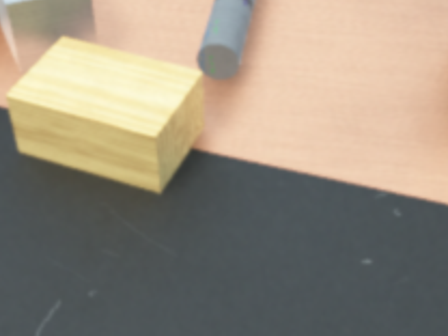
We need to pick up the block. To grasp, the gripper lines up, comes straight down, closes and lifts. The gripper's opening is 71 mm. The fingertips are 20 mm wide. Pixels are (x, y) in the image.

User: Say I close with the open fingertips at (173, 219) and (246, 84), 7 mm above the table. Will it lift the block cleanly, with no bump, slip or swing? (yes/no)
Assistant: no
